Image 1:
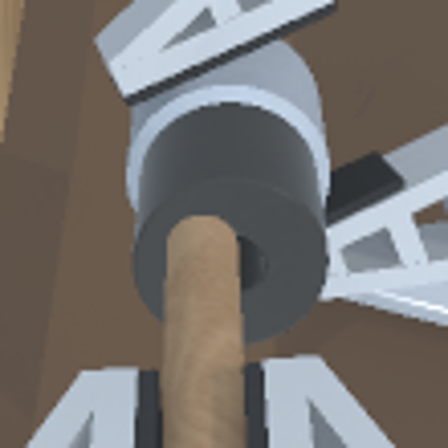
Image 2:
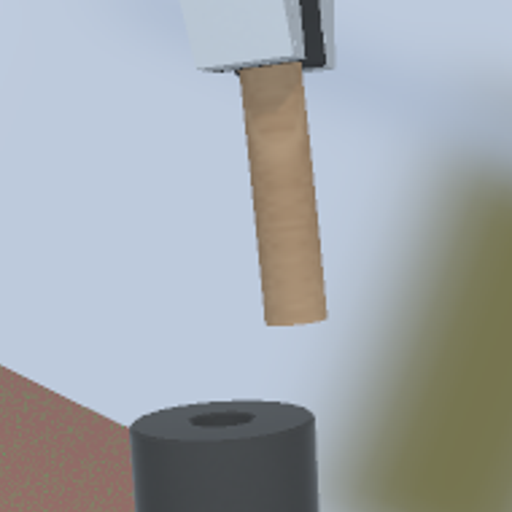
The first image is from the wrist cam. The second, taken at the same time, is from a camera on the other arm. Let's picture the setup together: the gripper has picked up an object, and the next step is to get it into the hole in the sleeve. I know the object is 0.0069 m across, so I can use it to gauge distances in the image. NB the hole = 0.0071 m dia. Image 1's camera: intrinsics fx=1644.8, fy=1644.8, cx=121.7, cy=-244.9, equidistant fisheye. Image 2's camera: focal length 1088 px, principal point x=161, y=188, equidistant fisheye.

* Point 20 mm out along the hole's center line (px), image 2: x=210, y=239
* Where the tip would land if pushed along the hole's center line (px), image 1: x=202, y=196
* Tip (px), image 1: x=202, y=245
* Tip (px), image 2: x=296, y=320
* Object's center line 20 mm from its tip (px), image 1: x=203, y=362
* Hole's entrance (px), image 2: x=221, y=419
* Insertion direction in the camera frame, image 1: [0.05, -0.20, 0.98]
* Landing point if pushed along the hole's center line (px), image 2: x=301, y=414
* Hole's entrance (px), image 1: x=230, y=266
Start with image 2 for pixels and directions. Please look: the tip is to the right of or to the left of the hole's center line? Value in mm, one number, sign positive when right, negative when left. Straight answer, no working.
8.8
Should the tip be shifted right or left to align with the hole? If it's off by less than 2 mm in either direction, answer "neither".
Left
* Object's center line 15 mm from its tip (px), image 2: x=282, y=184
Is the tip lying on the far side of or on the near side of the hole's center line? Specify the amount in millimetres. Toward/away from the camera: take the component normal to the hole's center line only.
0.2 mm to the near side
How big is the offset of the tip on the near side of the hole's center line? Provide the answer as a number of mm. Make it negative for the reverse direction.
0.2
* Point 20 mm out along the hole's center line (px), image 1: x=233, y=368
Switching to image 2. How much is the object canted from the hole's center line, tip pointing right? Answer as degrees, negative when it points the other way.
2.2
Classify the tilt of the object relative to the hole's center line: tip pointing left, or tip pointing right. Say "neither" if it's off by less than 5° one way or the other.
neither
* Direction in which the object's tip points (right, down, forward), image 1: [0.04, -0.24, 0.97]
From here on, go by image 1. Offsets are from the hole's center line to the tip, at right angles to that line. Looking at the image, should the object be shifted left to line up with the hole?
No
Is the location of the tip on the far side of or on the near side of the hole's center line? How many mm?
8.3 mm to the near side
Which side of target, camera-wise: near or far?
Near.
